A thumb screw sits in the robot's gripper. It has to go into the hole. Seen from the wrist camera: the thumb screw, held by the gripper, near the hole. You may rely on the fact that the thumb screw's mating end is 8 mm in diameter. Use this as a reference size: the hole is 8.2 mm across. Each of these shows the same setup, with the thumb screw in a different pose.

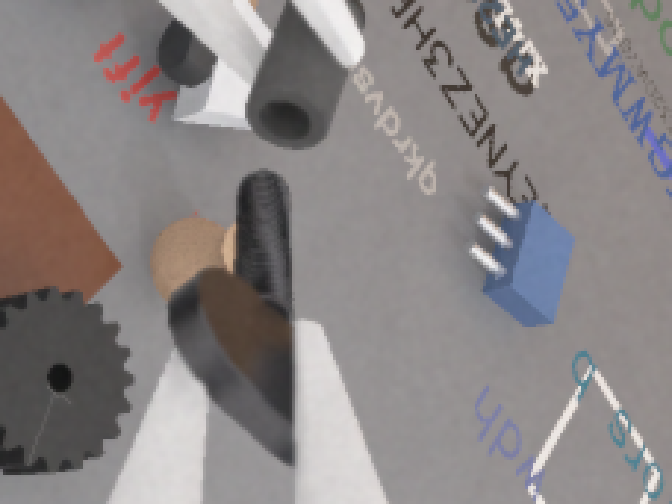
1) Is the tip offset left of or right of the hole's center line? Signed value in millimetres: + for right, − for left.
1
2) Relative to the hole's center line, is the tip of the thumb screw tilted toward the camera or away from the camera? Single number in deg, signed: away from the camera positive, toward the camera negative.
22

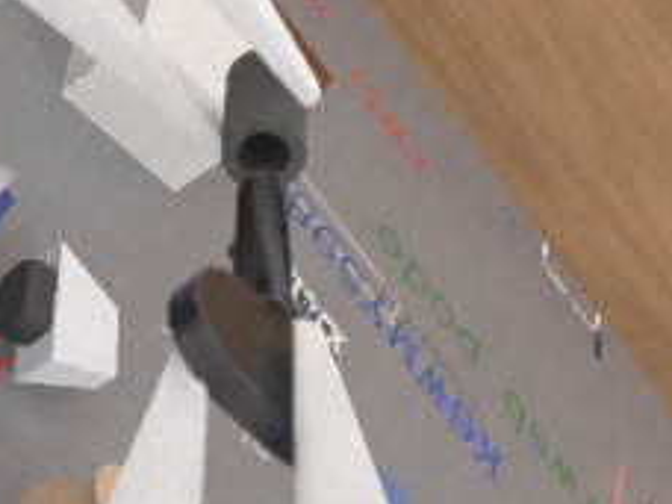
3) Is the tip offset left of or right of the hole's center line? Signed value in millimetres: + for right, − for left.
0
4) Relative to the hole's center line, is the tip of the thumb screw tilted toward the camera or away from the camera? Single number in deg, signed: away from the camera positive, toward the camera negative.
0

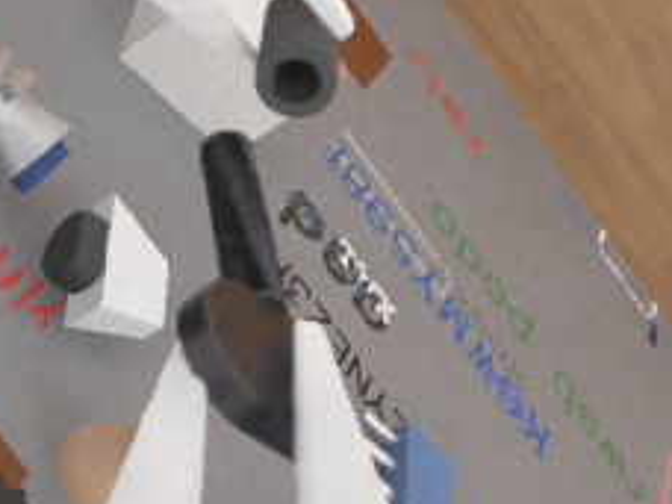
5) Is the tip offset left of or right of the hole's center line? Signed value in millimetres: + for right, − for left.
-9
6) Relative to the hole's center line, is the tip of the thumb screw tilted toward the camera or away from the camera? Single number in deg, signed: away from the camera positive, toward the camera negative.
-11
